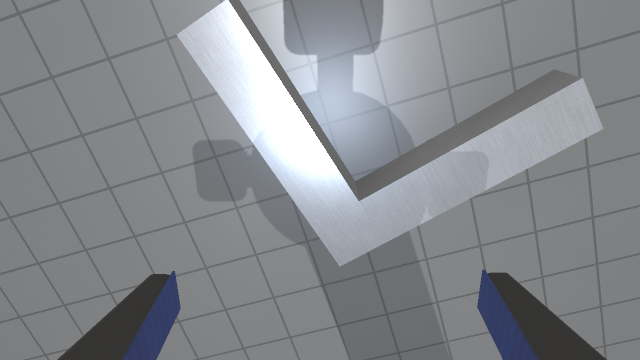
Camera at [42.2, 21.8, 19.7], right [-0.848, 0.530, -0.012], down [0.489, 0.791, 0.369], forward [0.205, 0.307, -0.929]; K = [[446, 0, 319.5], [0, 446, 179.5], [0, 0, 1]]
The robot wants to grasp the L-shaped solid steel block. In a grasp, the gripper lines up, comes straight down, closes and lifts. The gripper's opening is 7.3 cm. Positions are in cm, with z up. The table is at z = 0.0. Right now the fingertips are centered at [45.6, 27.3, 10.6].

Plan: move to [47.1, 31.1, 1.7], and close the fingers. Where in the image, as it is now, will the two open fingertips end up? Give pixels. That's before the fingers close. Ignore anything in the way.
[262, 247] and [420, 246]

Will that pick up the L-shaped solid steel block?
No
